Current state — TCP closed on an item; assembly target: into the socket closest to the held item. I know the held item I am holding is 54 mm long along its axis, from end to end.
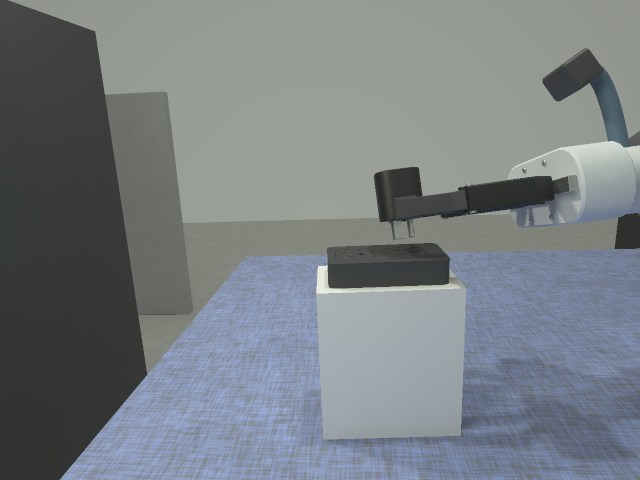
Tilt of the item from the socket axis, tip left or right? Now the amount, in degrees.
8° right
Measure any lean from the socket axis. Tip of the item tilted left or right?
Right
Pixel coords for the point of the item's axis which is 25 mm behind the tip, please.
(400, 207)
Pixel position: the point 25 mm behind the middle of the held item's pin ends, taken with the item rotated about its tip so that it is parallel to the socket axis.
(404, 207)
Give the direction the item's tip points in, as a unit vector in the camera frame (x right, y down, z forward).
[0.13, 0.99, -0.01]
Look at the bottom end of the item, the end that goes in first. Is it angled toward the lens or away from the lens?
toward
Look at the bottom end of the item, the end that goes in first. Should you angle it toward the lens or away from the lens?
away
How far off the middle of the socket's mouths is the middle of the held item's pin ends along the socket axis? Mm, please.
11 mm
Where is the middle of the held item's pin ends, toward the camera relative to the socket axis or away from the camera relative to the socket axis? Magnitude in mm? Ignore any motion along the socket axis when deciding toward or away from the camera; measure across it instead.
Hard to tell from this view: somewhere between 0 mm and 13 mm away. I'd look again from closer, or from another side.
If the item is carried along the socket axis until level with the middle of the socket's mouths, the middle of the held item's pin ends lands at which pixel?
(404, 251)
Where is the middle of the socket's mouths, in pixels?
(405, 252)
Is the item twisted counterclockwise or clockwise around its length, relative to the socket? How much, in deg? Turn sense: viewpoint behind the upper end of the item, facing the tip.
1° counterclockwise
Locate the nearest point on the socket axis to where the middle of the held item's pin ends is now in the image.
(405, 238)
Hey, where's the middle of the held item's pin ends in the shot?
(404, 238)
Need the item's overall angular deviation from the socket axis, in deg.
15
